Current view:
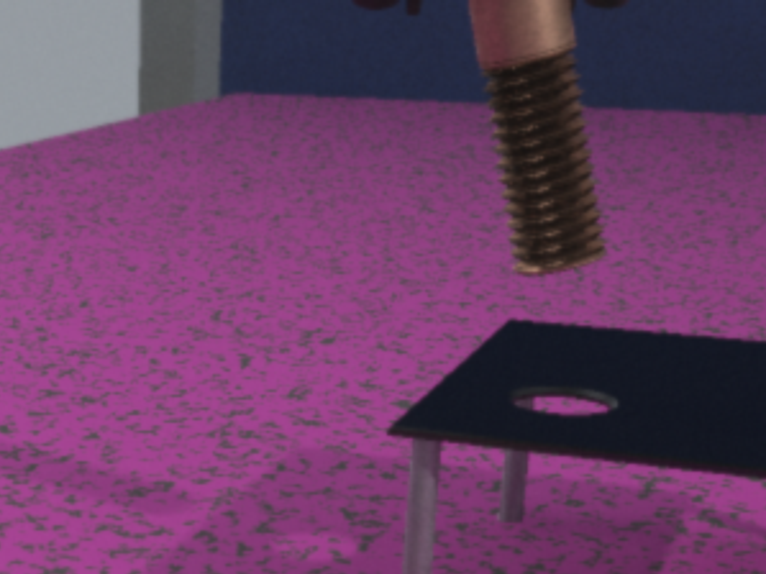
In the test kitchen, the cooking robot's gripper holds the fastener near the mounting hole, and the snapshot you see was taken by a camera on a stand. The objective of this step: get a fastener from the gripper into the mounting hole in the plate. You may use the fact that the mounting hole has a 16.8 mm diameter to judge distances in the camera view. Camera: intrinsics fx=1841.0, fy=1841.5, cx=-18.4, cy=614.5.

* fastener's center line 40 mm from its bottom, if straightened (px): (585, 18)
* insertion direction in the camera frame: [0.01, 0.93, 0.36]
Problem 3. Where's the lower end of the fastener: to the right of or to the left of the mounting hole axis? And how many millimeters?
left, 2.6 mm
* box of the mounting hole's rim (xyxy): [512, 388, 611, 412]
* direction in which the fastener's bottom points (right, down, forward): [0.25, 0.92, 0.31]
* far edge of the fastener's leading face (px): (561, 254)
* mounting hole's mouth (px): (561, 399)
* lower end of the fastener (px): (560, 263)
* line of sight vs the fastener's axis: 78 deg
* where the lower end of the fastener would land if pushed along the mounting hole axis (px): (546, 401)
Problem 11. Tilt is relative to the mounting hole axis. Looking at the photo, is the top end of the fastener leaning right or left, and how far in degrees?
Left, 14°
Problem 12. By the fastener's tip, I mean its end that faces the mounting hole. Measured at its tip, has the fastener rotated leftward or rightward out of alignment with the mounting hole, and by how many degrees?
Rightward, 14°
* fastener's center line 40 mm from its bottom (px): (522, 26)
